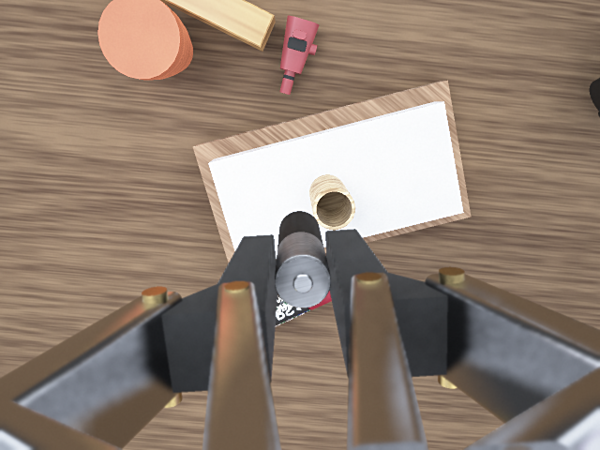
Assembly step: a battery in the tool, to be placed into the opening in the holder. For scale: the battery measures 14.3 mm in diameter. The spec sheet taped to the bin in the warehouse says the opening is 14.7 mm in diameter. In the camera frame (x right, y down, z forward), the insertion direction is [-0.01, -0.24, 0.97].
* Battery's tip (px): [299, 230]
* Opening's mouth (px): [334, 209]
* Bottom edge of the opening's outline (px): [333, 226]
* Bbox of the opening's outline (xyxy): [316, 191, 351, 226]
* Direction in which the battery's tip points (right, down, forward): [-0.01, -0.24, 0.97]
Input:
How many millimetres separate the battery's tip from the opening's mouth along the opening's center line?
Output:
Unclear when looking along the axis: about 18 to 38 mm. A look from the side would settle it.
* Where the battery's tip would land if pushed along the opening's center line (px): [298, 212]
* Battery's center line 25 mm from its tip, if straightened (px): [300, 252]
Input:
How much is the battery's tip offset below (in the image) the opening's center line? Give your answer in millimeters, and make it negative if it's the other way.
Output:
1
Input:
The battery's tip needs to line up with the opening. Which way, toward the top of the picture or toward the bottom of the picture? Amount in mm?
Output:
1 mm up
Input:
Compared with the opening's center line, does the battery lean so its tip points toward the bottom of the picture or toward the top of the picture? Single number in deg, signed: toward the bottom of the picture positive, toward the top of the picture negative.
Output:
0
